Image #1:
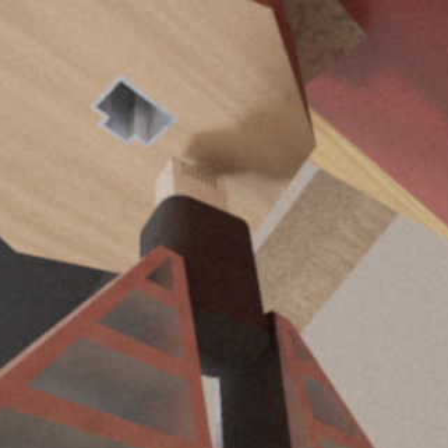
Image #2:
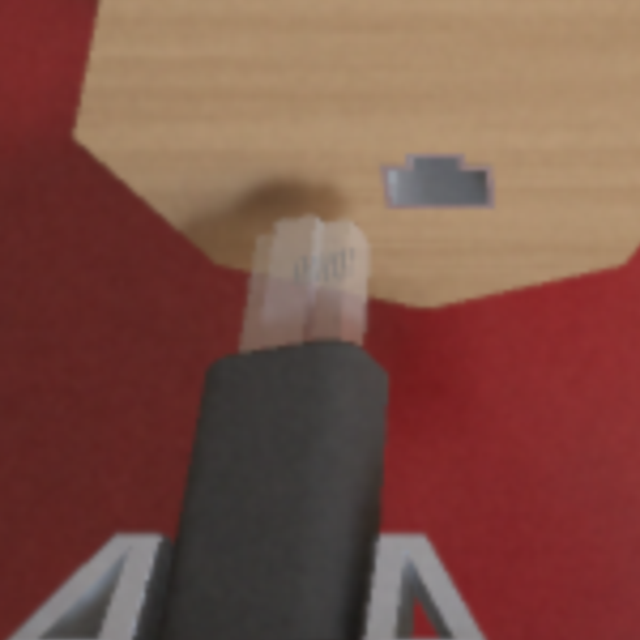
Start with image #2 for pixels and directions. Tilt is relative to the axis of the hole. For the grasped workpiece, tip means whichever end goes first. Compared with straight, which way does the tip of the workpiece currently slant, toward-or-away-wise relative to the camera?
Toward the camera
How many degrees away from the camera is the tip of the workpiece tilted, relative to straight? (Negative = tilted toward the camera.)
-5.0°
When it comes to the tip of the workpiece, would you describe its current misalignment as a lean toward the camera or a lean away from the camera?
Toward
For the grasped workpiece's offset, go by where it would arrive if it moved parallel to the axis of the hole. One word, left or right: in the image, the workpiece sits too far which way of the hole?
left
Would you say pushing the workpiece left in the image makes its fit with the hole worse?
Yes
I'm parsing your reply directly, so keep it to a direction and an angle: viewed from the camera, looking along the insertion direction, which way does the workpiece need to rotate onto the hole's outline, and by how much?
clockwise 13.6°
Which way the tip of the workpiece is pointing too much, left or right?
It points too much to the left.
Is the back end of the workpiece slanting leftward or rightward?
It slants rightward.
